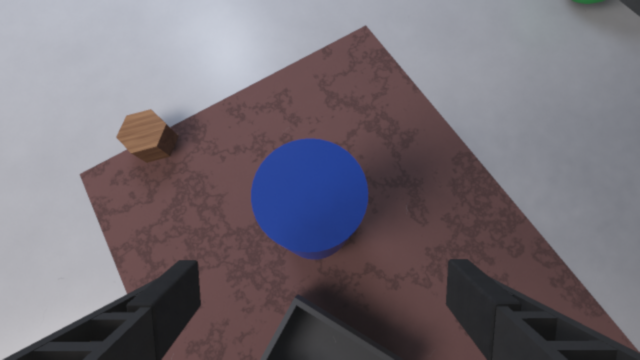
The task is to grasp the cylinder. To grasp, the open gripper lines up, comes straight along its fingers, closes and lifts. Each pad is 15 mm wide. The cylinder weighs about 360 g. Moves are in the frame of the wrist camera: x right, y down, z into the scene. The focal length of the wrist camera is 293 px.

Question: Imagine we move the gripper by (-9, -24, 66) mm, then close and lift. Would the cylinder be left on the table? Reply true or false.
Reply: false

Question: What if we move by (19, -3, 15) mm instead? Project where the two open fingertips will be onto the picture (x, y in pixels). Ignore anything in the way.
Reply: (260, 263) and (476, 262)

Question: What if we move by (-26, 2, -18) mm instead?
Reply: (91, 312) and (387, 311)
